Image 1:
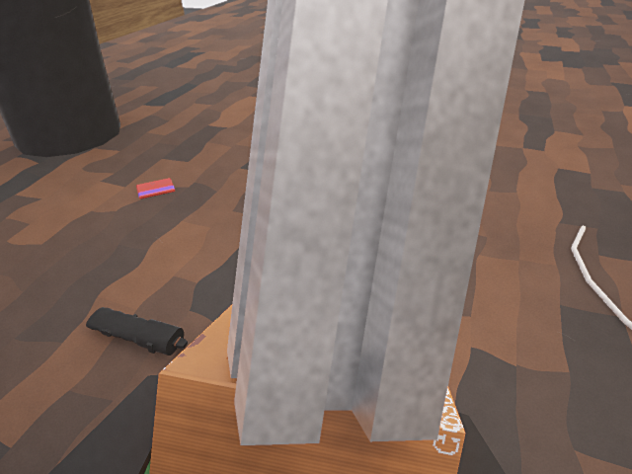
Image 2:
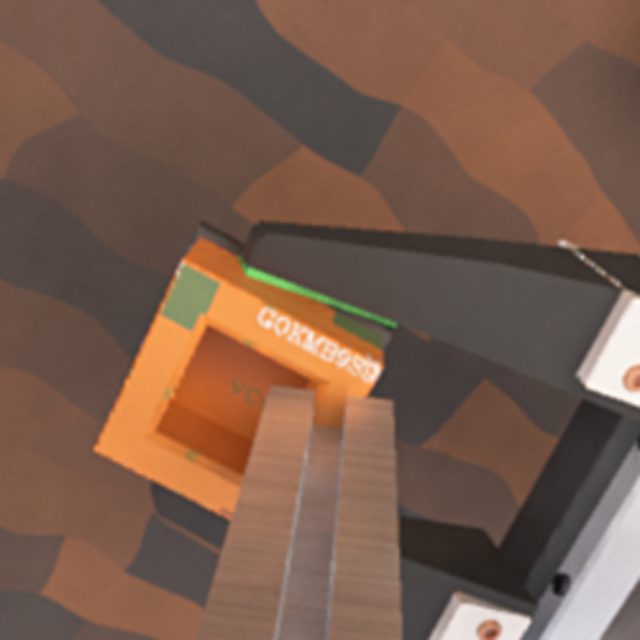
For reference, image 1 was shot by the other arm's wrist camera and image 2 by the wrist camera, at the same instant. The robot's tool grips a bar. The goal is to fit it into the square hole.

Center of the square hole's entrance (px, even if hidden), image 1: (323,342)
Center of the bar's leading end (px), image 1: (318,389)
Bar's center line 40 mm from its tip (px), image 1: (372,31)
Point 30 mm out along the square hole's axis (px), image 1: (353,143)
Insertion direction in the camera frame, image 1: [-0.14, 0.98, 0.15]
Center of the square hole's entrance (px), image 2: (234,410)
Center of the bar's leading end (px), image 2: (324,451)
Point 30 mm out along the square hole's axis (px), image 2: (211,473)
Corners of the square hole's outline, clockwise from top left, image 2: (205,325), (319,386), (262,490), (152,434)
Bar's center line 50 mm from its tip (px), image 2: (308,579)
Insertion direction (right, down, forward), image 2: [0.05, -0.45, 0.89]
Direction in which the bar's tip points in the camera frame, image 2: [0.05, -0.45, 0.89]
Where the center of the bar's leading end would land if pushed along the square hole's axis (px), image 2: (324,450)
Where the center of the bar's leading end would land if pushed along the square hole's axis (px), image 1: (317,394)

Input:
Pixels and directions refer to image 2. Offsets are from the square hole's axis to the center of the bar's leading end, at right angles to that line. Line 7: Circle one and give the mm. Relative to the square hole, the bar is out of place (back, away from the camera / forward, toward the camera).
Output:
Back, away from the camera, 3 mm

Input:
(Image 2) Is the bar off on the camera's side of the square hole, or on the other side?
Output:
the other side

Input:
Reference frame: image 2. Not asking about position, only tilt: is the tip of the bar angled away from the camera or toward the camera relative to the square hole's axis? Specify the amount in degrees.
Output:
0.0°

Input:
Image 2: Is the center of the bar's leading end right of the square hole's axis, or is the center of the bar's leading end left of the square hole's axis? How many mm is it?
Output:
Right, 16 mm

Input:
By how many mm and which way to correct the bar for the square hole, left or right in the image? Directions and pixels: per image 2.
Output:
16 mm left

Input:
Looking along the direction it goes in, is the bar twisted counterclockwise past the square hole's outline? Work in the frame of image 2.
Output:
Yes.

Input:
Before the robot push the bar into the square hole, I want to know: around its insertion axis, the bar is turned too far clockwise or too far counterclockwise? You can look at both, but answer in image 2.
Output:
Too far counterclockwise

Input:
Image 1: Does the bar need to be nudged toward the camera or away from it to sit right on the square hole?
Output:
Away from it

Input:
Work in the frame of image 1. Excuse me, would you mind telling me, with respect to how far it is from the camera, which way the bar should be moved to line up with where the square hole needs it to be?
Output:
Farther from the camera

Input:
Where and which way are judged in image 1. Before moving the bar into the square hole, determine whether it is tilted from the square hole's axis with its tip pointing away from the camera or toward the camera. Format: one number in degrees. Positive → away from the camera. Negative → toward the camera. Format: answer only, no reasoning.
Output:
0.0
